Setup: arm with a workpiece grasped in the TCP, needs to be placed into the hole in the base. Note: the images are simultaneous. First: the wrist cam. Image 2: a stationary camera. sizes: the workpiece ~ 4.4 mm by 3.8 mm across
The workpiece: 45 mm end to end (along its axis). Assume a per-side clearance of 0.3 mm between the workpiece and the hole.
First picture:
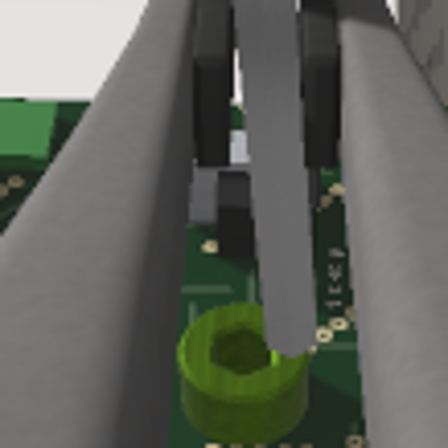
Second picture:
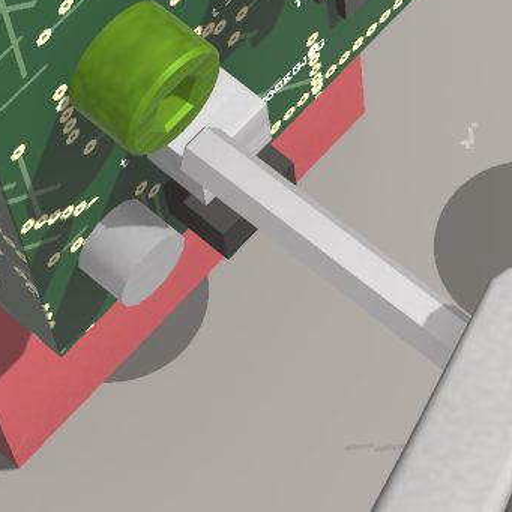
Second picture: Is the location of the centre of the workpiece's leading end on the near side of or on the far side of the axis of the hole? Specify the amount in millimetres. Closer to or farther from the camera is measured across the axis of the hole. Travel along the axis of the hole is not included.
3 mm to the far side

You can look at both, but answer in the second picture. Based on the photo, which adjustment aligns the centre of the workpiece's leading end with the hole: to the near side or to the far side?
Near side

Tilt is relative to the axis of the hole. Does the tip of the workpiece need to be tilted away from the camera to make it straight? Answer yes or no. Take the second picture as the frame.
no

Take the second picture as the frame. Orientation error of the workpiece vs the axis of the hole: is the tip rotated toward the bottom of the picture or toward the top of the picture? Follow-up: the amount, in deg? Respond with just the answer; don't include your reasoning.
1 degree down

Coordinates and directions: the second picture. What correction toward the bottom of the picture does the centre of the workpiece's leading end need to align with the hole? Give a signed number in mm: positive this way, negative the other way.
-2

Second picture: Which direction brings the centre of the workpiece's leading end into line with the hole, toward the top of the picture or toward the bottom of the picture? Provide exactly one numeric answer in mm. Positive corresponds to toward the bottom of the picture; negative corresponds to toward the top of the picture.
-2

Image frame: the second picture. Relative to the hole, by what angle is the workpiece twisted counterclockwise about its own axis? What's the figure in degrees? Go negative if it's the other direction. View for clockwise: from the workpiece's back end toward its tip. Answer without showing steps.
1

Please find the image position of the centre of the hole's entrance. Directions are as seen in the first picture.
(243, 348)

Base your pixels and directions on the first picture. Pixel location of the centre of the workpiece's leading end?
(292, 337)

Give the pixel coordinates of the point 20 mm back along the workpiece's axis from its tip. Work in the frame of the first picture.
(277, 151)

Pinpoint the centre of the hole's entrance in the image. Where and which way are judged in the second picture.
(177, 103)

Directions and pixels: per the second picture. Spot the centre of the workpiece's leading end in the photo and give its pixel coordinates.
(197, 146)

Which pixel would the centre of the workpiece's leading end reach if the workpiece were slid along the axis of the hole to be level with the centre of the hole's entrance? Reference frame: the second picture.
(177, 130)

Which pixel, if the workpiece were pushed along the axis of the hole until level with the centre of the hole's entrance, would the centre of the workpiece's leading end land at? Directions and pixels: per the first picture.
(291, 354)
